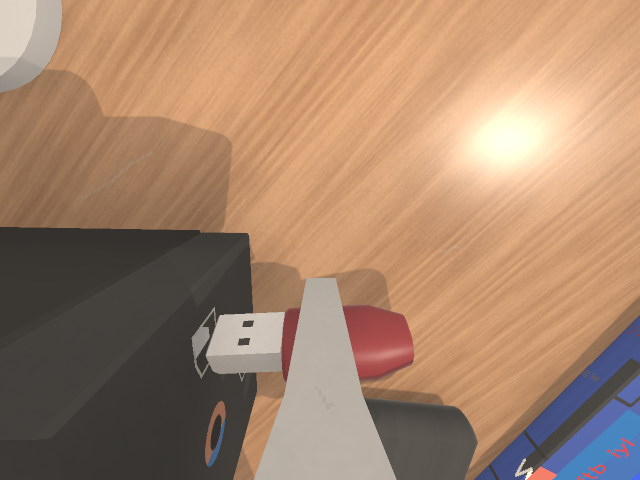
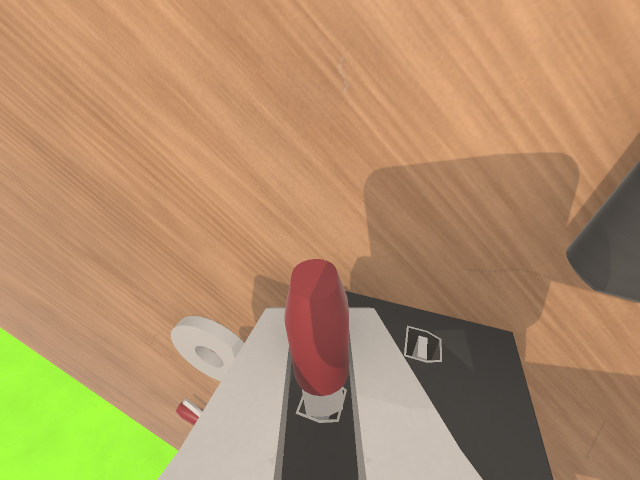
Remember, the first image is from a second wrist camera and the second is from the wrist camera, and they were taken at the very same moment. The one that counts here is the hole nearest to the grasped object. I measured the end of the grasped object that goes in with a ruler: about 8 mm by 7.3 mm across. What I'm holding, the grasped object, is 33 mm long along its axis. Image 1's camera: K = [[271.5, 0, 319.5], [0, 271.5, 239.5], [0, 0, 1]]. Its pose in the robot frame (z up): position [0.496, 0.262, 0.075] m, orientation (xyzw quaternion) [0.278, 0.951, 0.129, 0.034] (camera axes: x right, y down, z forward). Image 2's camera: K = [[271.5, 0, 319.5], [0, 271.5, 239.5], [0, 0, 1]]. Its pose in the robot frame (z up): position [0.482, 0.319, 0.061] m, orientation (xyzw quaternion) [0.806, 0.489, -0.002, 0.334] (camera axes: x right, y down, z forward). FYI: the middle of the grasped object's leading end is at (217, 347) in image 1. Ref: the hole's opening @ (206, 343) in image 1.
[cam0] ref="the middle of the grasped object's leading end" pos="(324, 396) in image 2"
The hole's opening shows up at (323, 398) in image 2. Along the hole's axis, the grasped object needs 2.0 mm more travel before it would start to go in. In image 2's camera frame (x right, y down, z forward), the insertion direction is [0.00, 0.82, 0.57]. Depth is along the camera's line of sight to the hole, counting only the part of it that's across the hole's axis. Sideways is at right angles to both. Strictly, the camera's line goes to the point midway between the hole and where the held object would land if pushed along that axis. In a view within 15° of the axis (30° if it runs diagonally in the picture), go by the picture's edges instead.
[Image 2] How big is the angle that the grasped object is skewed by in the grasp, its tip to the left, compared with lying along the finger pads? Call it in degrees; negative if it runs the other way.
-3

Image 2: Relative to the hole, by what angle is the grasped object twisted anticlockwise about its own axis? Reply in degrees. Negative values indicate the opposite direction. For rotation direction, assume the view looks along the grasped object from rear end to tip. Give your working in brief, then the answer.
Across its tip, its midline runs from (307, 396) to (342, 395)
Matched to the hole, that would run from (308, 390) to (341, 401)
So it's rolled about 19° anticlockwise
Answer: 19

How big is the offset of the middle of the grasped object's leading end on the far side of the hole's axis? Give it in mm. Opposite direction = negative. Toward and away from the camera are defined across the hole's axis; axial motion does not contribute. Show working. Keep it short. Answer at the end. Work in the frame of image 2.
Image 2: tip at (324, 396), hole at (323, 398)
Image 1: tip at (217, 347), hole at (206, 343)
Let g be the gap along the axis, d the offset away from image 2's camera, and s the offset to the right in image 2
s ≈ 0.3 mm
In image 2 it looks 0.4 mm out along the axis: 0.42 g + 0.91 d - 0.01 s = 0.4
In image 1 it looks 1.9 mm out along the axis: 0.94 g + 0.2 d + 0.28 s = 1.9
Solving: g = 2.0 mm, d = -0.5 mm
Answer: -0.5

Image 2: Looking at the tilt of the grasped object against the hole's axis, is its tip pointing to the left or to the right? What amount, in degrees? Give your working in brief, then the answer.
Tip at (324, 396)
30 mm back along its center line: (315, 291)
If it were straight, that would be at (326, 295)
The difference has a component of 11.5 px to the left
At about 6.71 px/mm, that's 11.5 / 6.71 = 1.7 mm
Its rear end leans asin(1.7 / 30) = 3° that way, so its tip points to the right
Answer: 3° right

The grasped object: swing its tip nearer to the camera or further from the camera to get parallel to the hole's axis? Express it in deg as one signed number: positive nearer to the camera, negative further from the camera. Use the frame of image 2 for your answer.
-1
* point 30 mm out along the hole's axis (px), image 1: (377, 345)
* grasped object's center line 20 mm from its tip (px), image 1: (332, 341)
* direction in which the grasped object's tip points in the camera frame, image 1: [-1.00, 0.05, 0.00]
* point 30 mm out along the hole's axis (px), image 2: (324, 301)
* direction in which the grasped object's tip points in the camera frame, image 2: [0.06, 0.84, 0.55]
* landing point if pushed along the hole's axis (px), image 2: (324, 400)
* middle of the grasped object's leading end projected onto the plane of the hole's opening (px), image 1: (205, 346)
